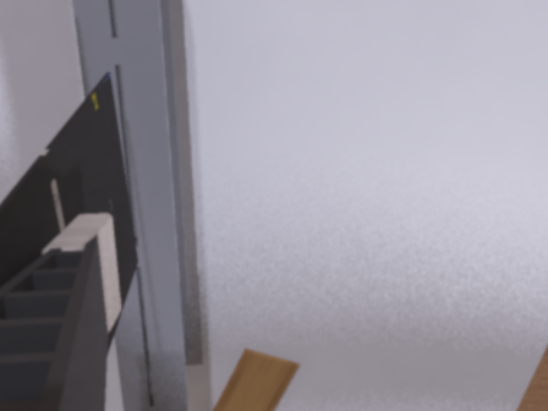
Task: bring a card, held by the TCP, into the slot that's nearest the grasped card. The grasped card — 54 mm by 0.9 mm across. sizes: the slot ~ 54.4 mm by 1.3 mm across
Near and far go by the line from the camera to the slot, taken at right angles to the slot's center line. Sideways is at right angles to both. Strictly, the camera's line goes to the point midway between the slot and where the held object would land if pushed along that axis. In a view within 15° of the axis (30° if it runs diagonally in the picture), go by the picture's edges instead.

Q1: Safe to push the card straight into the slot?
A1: No. Swing the card's rear end 4 degrees right, pivoting on its tip. Turn it 2 degrees clockwise, as seen from its rear end. Move the card 1.4 mm farther from the camera. Then guide it straight in.
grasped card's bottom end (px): (123, 173)
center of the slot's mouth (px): (127, 161)
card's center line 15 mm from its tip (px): (111, 199)
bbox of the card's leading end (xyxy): [107, 77, 137, 257]
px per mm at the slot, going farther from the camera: 3.3
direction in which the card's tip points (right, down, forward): [-0.07, -0.42, 0.90]
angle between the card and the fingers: 12 degrees
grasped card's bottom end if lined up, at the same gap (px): (121, 177)
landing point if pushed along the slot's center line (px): (128, 157)
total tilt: 4 degrees
